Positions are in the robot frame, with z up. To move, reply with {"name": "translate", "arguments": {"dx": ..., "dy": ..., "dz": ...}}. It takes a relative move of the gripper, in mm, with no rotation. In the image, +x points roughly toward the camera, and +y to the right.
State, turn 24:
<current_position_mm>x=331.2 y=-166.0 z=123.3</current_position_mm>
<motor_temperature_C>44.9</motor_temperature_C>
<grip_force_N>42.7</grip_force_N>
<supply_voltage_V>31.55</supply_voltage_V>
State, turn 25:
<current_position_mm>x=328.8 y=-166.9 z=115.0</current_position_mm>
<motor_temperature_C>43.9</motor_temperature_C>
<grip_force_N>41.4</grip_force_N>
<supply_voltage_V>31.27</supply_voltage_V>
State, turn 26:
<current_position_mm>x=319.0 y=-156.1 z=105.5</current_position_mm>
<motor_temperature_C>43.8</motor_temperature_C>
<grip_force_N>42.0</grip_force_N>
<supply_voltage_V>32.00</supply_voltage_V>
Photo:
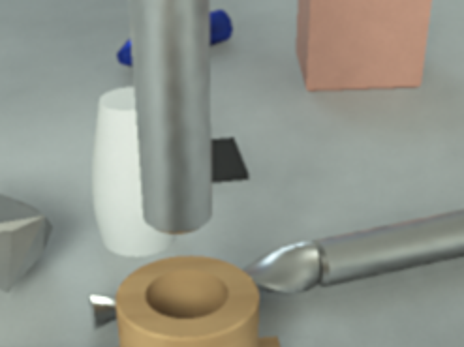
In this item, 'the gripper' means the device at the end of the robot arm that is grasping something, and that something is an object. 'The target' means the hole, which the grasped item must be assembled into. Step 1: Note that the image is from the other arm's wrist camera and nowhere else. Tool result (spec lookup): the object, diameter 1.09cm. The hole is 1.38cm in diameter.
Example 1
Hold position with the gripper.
{"name": "translate", "arguments": {"dx": 0.0, "dy": 0.0, "dz": 0.0}}
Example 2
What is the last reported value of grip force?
42.0 N
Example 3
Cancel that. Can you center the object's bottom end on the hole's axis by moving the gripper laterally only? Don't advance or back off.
{"name": "translate", "arguments": {"dx": 0.8, "dy": 0.9, "dz": 0.0}}
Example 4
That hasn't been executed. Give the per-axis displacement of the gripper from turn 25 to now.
x=-9.8 y=10.8 z=-9.5
